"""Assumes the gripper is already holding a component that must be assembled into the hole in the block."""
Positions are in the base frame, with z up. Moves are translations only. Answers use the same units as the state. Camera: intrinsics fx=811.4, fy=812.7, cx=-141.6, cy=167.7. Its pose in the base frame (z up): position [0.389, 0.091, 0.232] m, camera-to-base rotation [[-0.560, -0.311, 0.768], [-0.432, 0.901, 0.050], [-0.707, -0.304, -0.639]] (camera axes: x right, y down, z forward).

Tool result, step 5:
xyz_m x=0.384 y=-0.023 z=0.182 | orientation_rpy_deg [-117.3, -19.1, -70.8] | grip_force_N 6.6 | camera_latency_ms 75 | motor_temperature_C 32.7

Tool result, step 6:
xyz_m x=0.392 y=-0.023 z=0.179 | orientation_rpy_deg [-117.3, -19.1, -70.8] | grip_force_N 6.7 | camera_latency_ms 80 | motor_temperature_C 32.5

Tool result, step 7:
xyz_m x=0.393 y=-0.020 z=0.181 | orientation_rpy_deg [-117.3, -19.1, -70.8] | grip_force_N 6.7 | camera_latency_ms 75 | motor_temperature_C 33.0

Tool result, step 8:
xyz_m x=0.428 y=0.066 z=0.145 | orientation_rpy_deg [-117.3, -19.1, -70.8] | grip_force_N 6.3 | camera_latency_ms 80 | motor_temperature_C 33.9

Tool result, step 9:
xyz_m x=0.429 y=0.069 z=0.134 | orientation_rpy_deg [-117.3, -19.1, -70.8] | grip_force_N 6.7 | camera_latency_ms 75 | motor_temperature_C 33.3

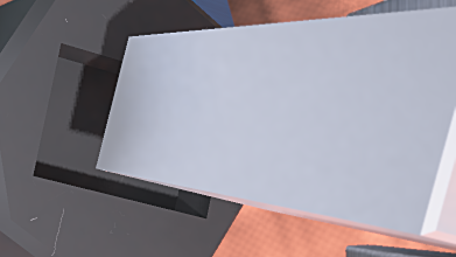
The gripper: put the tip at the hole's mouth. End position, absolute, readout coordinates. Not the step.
x=0.440 y=0.073 z=0.132

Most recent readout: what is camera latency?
75 ms
